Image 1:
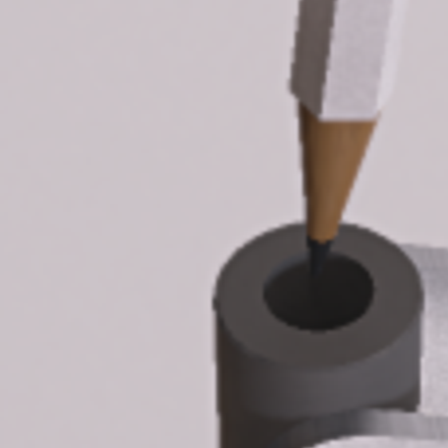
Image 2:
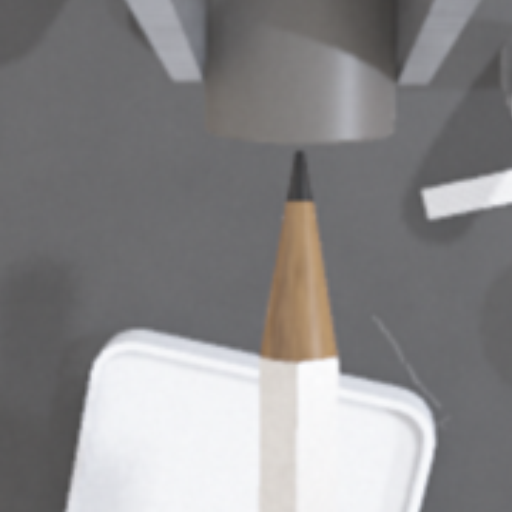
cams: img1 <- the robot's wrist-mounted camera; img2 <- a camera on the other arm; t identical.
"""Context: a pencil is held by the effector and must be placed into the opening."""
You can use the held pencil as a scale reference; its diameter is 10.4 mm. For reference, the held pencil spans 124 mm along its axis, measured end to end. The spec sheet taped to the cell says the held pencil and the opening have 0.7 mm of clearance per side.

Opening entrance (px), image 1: [318, 289]
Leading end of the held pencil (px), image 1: [314, 274]
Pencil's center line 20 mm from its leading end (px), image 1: [336, 122]
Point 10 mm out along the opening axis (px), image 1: [319, 217]
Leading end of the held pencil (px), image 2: [300, 150]
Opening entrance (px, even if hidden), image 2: [299, 131]
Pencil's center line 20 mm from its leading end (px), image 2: [298, 321]
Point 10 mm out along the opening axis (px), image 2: [298, 215]
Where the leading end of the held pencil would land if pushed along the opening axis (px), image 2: [300, 130]
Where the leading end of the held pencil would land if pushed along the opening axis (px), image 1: [314, 290]

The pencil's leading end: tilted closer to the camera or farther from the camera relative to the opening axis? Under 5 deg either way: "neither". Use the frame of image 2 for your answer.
Farther

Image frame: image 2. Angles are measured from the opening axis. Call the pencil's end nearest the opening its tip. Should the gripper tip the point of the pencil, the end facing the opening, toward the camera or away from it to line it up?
Toward the camera
